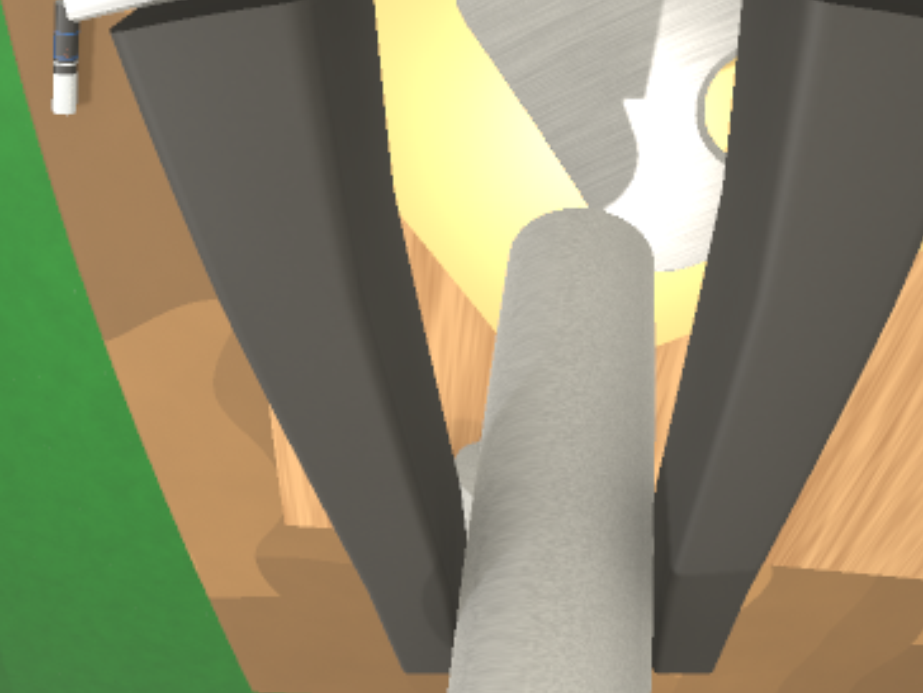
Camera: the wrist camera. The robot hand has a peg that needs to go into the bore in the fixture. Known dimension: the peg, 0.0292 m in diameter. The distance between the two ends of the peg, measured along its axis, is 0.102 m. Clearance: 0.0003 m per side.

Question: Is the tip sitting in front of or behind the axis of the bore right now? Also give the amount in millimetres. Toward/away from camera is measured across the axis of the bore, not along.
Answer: Behind, 12.8 mm
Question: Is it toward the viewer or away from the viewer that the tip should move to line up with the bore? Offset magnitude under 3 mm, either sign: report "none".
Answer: Toward
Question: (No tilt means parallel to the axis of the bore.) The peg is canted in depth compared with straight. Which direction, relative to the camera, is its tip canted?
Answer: Toward the camera
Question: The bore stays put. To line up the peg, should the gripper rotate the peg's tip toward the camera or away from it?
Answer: Rotate the tip 4° away from the camera.
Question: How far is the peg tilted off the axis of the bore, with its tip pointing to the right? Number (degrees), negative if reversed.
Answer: 6
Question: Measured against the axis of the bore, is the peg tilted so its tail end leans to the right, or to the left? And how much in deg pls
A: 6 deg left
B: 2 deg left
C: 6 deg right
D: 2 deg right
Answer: A
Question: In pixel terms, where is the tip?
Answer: (581, 264)
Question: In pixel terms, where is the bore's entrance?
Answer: (775, 111)
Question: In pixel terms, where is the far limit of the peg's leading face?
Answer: (600, 313)
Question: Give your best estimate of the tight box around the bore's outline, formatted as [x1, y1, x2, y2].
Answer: [705, 47, 844, 170]
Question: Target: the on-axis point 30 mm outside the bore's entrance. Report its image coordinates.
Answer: (809, 182)
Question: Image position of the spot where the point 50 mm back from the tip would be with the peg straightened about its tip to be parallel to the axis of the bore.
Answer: (591, 445)
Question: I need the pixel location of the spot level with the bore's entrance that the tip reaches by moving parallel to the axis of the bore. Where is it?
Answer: (577, 205)
